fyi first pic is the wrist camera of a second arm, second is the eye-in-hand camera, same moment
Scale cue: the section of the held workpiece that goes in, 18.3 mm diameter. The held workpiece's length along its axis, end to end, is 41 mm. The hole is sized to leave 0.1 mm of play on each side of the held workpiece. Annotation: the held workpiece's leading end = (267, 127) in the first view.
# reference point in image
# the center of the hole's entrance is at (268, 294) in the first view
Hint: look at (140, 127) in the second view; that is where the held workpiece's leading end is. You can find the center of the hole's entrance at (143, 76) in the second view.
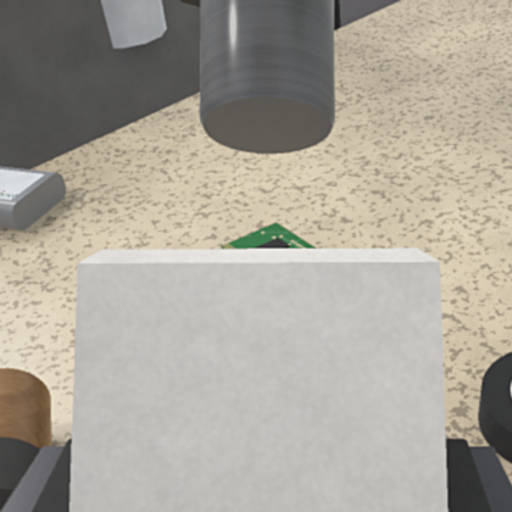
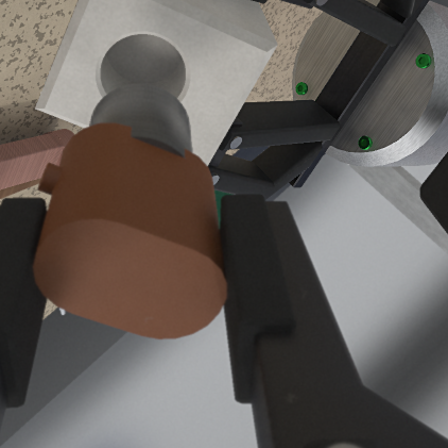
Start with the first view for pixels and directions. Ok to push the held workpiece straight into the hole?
Yes. It's lined up and straight, so slide it straight in.

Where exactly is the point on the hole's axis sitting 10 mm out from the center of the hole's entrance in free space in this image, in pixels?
(268, 220)

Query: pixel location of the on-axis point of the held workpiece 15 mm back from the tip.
(267, 24)

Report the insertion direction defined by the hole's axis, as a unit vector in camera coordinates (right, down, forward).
[0.01, 0.99, -0.12]

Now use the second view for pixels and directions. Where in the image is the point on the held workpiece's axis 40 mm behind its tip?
(131, 277)

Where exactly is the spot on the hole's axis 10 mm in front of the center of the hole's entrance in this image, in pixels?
(141, 96)

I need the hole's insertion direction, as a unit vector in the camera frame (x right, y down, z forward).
[-0.02, -0.49, 0.87]

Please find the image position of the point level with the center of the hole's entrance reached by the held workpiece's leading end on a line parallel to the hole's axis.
(143, 76)

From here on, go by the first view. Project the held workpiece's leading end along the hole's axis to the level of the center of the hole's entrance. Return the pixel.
(268, 294)
